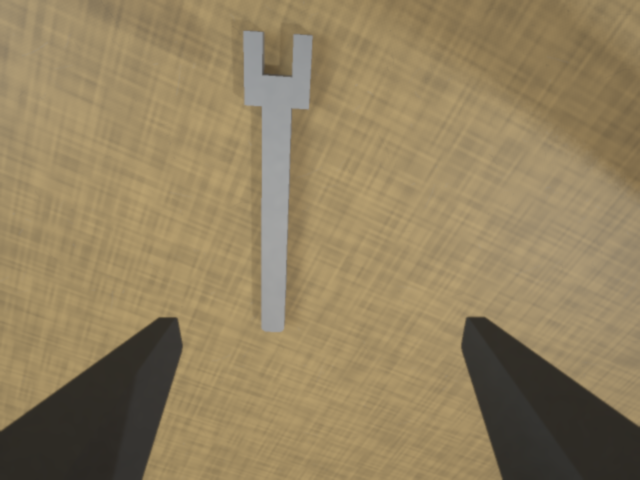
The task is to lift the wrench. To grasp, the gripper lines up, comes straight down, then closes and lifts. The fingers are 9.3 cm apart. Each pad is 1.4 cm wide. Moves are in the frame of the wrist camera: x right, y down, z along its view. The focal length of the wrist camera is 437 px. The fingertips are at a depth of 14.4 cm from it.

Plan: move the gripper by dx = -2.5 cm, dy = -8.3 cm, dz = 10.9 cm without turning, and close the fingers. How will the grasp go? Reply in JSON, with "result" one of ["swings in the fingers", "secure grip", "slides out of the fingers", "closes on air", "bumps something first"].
{"result": "secure grip"}

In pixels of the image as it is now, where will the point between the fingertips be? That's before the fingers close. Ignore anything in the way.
(277, 148)
